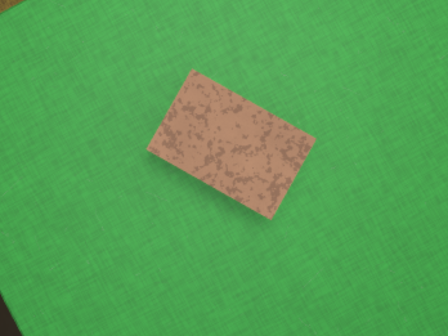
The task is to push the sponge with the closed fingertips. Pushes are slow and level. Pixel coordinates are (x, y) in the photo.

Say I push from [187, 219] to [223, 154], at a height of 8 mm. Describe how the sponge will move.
It slides along with almost no turn.
